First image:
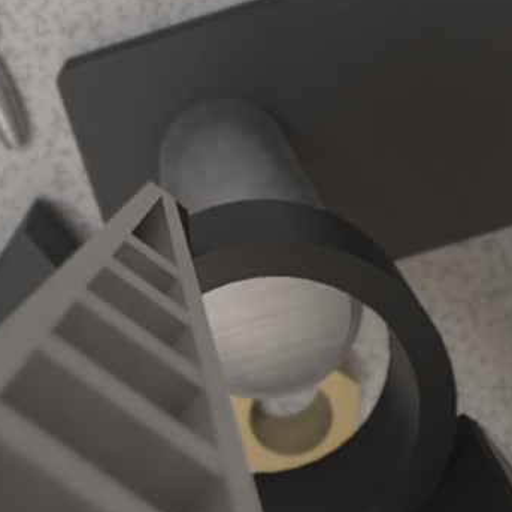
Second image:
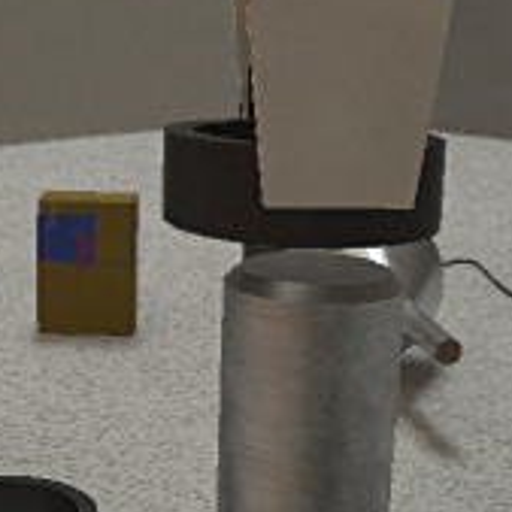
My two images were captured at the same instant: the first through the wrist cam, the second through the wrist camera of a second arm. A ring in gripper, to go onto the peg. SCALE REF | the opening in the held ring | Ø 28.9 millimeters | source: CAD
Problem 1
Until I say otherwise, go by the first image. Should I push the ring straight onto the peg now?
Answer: Not yet. Shift the ring 1.8 mm right. Then slide it straight on.
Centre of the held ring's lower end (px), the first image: (259, 354)
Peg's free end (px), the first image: (265, 314)
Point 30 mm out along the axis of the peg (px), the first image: (311, 480)
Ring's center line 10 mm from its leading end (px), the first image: (271, 405)
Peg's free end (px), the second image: (315, 267)
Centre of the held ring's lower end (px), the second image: (301, 221)
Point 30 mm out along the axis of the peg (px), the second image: (327, 37)
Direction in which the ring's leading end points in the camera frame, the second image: [-0.04, 0.98, 0.20]
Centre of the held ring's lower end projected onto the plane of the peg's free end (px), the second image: (298, 266)
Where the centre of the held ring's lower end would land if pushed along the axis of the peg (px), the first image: (253, 327)
